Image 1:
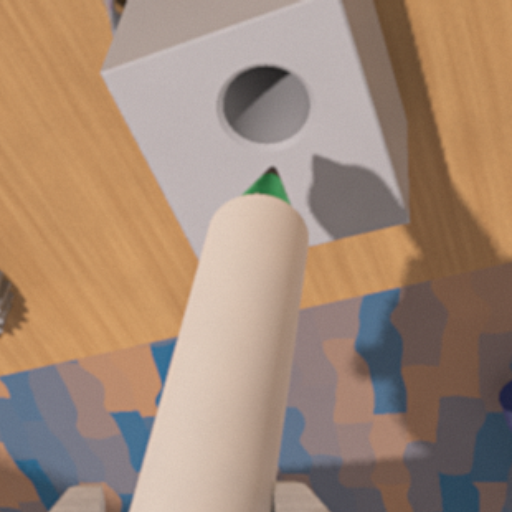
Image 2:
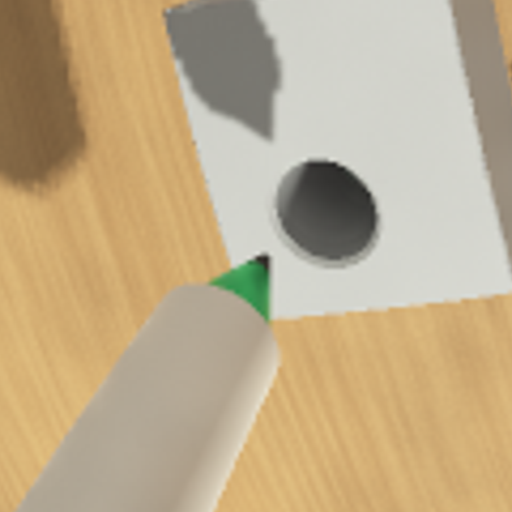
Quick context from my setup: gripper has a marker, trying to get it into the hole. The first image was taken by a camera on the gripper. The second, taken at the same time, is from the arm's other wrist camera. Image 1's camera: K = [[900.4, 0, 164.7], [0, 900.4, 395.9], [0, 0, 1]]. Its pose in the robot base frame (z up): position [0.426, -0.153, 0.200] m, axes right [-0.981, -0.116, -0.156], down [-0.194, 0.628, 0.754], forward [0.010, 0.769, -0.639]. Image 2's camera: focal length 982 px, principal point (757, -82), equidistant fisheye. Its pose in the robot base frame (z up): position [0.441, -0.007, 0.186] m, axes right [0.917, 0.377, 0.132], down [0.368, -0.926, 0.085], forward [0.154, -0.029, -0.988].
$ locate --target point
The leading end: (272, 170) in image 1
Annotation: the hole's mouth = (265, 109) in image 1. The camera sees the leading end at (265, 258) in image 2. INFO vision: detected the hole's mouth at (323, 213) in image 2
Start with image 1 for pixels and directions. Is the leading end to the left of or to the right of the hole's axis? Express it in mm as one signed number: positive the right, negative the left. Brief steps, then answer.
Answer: Leading end at (272, 170), hole at (265, 109)
Gap along the axis ≈ 16.8 mm
Pushed straight in, it lands at (280, 110)
Its miss has a component of 15.0 px to the right
Scale that way ≈ 6.01 px/mm
Offset = 15.0 / 6.01 = 2.5 mm
Answer: 2.5
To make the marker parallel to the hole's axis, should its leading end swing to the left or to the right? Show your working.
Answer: Leading end at (272, 170)
50 mm back along its center line: (225, 394)
If it were straight, that would be at (239, 418)
The difference has a component of 17.1 px to the left
At about 8.51 px/mm, that's 17.1 / 8.51 = 2.0 mm
Its rear end leans asin(2.0 / 50) = 2° that way, so its leading end points to the right
Answer: Left
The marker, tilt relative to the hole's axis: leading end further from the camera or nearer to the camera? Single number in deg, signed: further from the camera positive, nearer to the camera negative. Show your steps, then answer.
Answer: Leading end at (272, 170)
50 mm back along its center line: (225, 394)
If it were straight, that would be at (239, 418)
The difference has a component of 20.4 px nearer to the camera
At about 5.43 px/mm, that's 20.4 / 5.43 = 3.8 mm
Its rear end leans asin(3.8 / 50) = 4° that way, so its leading end points further from the camera
Answer: 4
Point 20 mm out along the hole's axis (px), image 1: (254, 181)
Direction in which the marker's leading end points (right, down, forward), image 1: [0.19, -0.70, 0.69]
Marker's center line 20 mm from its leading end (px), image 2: (210, 350)
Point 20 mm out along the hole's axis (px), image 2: (276, 275)
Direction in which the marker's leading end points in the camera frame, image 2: [-0.15, -0.17, 0.97]
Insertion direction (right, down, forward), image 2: [-0.13, -0.08, 0.99]
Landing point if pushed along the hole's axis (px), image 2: (306, 208)
